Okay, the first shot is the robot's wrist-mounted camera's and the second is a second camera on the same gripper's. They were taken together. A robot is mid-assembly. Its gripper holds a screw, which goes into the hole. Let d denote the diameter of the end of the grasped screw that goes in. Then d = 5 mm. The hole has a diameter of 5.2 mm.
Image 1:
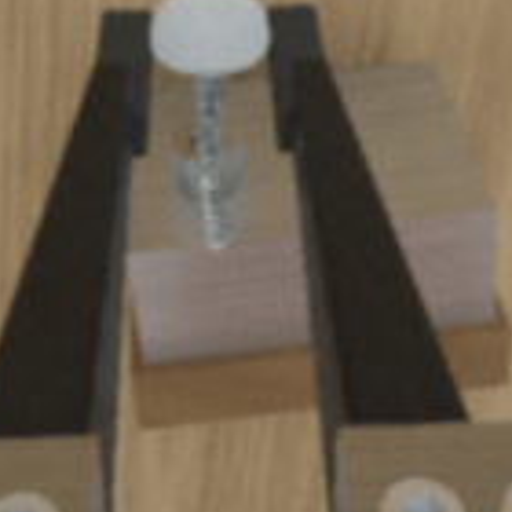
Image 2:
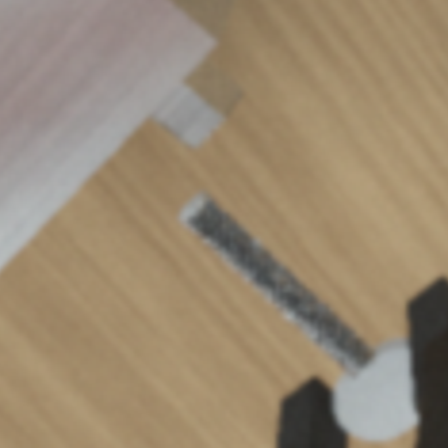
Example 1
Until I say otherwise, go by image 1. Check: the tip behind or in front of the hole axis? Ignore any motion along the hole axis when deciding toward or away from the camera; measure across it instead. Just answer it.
in front

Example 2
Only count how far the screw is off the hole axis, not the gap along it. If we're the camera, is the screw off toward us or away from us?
toward us

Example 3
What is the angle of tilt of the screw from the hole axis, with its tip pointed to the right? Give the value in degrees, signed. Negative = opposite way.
-4

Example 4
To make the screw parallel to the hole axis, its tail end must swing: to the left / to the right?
left
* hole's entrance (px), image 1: [204, 139]
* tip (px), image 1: [214, 238]
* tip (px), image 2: [191, 204]
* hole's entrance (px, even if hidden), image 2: [216, 120]
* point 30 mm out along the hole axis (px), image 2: [370, 251]
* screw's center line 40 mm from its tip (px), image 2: [408, 405]
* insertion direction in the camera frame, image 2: [-0.71, -0.62, -0.33]
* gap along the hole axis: 0.9 mm
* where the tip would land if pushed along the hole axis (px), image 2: [186, 200]
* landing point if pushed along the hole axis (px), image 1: [214, 242]
